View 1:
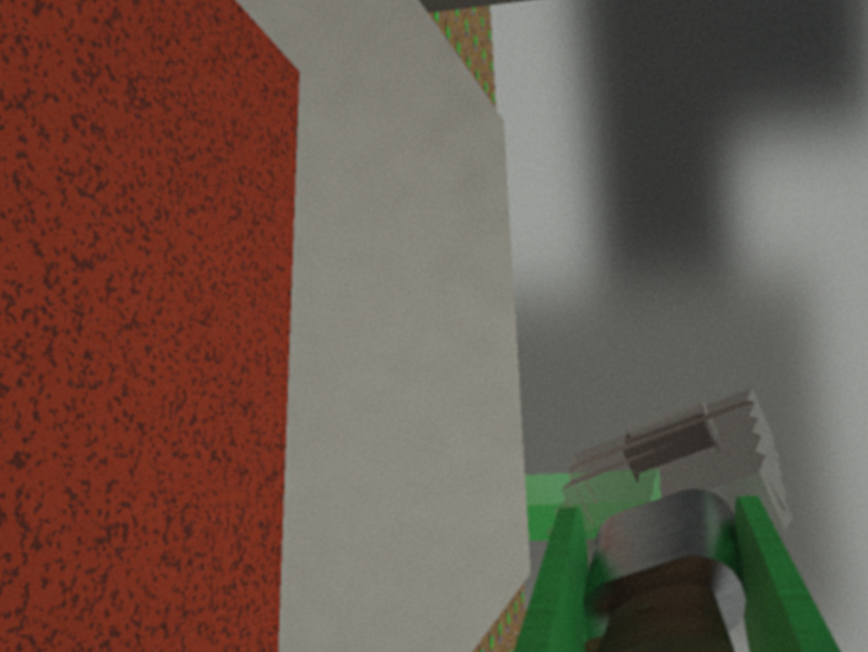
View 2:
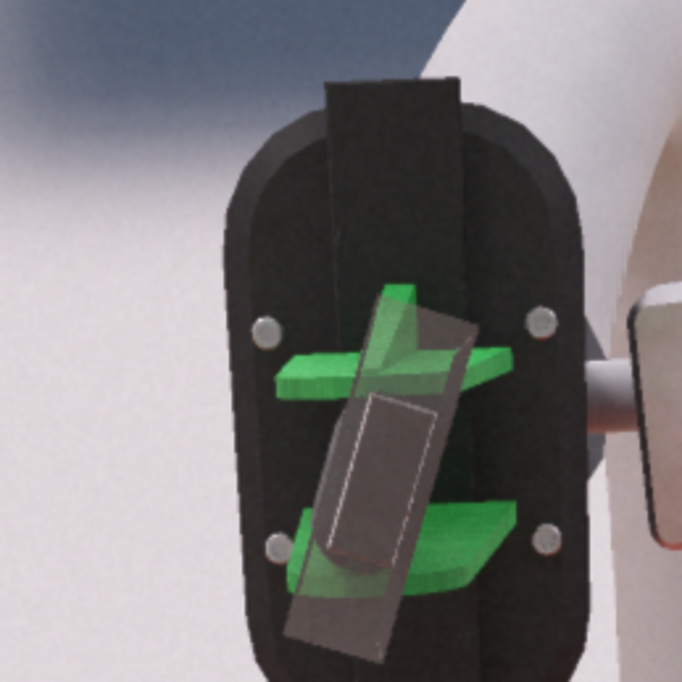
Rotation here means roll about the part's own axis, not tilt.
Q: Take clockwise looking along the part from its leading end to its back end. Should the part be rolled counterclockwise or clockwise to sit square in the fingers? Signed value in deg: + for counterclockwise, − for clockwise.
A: +19

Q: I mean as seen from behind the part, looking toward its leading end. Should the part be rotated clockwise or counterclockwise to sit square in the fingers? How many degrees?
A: Clockwise, 19 deg

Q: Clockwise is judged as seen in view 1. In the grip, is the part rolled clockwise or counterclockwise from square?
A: Counterclockwise

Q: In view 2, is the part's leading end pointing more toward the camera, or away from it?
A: Toward
